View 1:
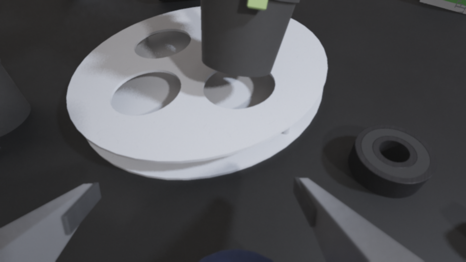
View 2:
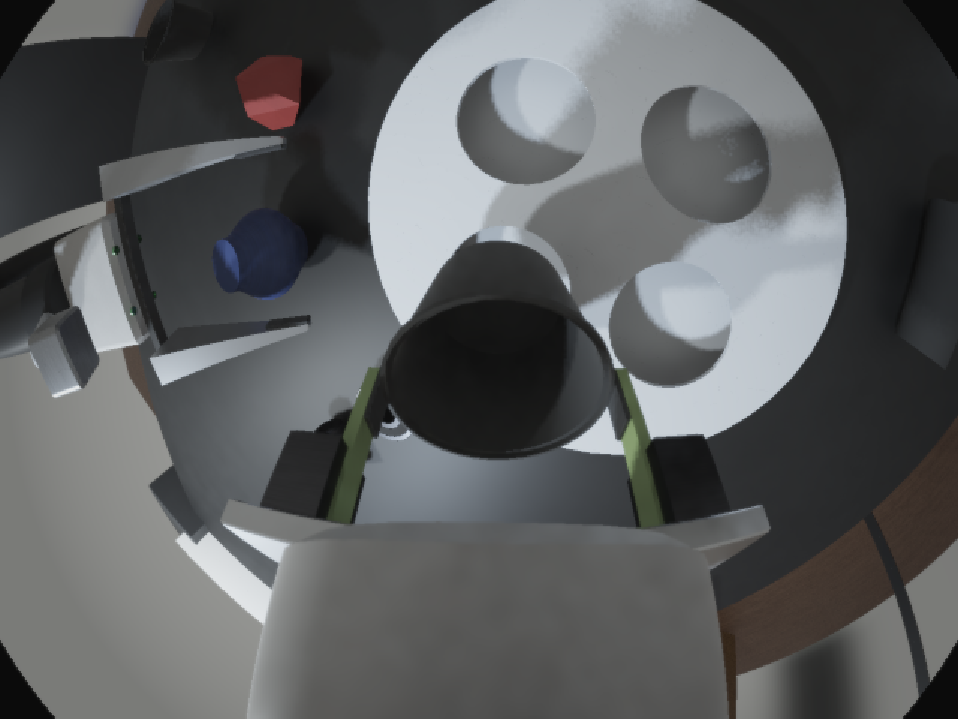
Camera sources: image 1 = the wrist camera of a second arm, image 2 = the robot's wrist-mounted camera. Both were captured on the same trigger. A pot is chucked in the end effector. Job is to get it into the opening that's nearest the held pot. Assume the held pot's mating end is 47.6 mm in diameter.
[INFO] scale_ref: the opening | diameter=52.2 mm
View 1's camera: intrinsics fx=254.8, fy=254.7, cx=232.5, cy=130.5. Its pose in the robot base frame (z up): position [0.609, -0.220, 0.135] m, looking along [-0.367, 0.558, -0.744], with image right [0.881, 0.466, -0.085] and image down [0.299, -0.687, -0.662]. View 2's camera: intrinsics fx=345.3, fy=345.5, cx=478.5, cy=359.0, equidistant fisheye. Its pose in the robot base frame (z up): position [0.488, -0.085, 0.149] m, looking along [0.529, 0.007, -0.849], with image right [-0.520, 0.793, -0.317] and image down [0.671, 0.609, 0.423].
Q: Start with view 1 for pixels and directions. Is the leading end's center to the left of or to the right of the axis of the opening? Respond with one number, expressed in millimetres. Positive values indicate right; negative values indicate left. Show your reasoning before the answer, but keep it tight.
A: Leading end at (236, 64), opening at (238, 84)
Gap along the axis ≈ 15.6 mm
Pushed straight in, it lands at (238, 82)
Its miss has a component of 0.1 px left
Scale that way ≈ 1.39 px/mm
Offset = 0.1 / 1.39 = 0.1 mm
=> -0.1
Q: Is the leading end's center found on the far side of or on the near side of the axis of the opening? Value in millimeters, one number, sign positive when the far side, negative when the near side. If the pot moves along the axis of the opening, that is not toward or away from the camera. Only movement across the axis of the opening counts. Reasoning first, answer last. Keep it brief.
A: View 1: leading end at (236, 64), opening at (238, 84)
View 2: leading end at (497, 302), opening at (504, 291)
Let g be the gap along the axis, d the offset away from view 1's camera, and s the offset to the right in view 1
s ≈ -0.1 mm
In view 1 it looks 13.3 mm out along the axis: 0.79 g + 0.61 d = 13.3
In view 2 it looks 4.5 mm out along the axis: 0.35 g - 0.59 d + 0.73 s = 4.5
Solving: g = 15.7 mm, d = 1.5 mm
=> +1.5
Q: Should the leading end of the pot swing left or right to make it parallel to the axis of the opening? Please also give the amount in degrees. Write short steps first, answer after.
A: Leading end at (236, 64)
30 mm back along its center line: (244, 16)
If it were straight, that would be at (233, 20)
The difference has a component of 12.1 px right
At about 1.66 px/mm, that's 12.1 / 1.66 = 7.3 mm
Its tail end leans asin(7.3 / 30) = 14° that way, so its leading end points left
=> 14° right
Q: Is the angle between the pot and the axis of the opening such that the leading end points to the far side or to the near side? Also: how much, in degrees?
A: 17° to the near side
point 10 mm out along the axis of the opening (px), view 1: (237, 72)
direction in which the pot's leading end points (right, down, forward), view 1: [-0.15, 0.84, 0.52]
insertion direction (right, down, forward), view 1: [0.08, 0.66, 0.74]
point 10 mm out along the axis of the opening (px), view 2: (497, 298)
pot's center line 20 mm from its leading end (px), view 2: (497, 337)
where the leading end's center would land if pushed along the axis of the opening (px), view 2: (508, 291)
